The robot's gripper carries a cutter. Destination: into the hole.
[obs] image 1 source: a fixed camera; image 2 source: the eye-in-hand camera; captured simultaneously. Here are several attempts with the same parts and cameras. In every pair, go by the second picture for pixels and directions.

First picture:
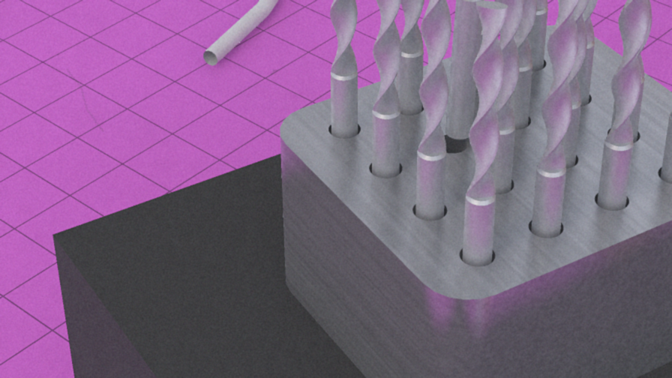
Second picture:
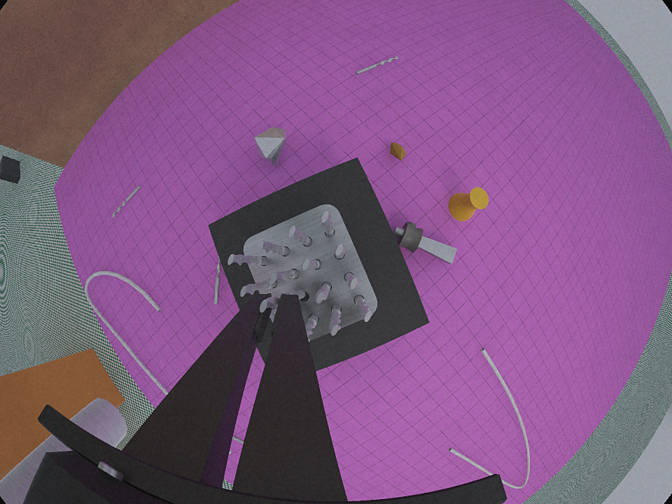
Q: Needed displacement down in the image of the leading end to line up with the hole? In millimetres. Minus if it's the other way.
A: 1
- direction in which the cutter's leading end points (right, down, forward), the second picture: [0.07, 0.09, 0.99]

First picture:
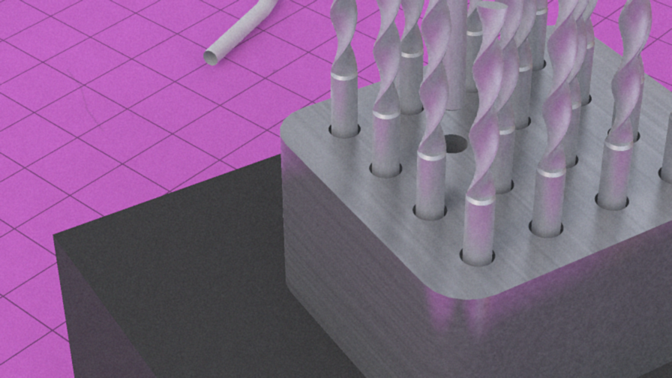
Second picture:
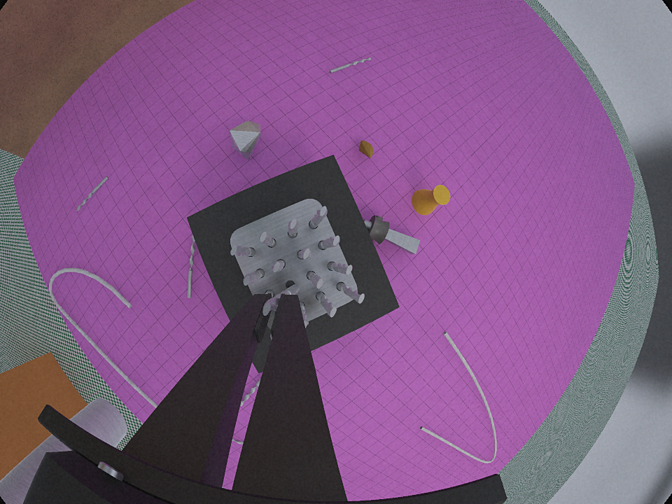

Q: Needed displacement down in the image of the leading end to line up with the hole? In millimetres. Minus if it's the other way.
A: -1
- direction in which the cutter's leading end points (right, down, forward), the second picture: [0.00, 0.03, 1.00]
